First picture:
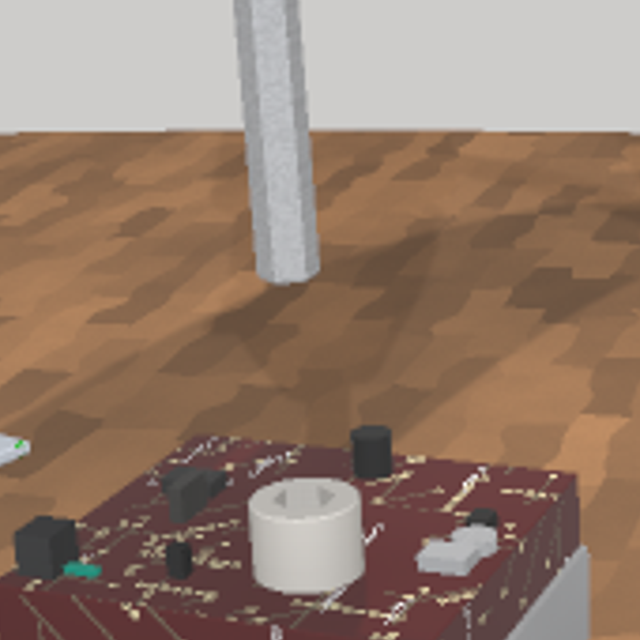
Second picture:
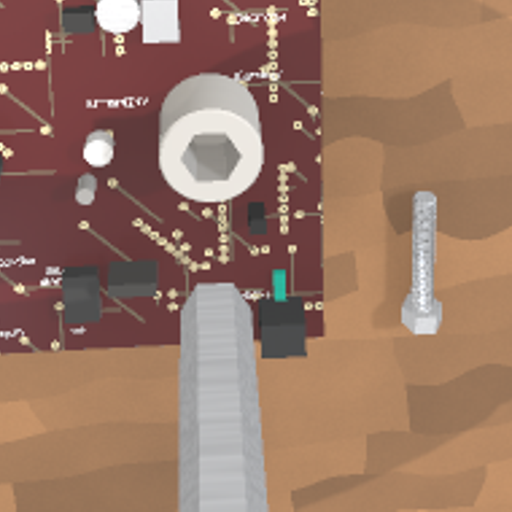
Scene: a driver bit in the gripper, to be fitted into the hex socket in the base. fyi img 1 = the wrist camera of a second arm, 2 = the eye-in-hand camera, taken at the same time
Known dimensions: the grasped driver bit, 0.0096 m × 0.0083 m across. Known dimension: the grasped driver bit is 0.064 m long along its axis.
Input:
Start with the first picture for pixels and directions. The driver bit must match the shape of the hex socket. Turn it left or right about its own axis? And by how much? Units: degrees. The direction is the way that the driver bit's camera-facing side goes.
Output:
0 deg

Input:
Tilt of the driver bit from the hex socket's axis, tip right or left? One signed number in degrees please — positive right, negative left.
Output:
0

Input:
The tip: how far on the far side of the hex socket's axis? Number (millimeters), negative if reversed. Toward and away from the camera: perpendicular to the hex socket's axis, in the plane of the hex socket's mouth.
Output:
0

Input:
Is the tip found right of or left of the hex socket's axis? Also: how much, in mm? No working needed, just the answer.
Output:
0 mm

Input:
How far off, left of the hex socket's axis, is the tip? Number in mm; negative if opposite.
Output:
0
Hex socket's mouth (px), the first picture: (304, 497)
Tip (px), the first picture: (288, 276)
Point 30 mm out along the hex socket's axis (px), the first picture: (290, 316)
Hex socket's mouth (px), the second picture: (211, 157)
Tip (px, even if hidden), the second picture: (215, 307)
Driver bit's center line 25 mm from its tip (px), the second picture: (221, 463)
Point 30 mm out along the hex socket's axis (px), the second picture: (215, 277)
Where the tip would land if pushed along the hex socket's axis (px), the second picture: (209, 156)
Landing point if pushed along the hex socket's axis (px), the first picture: (305, 497)
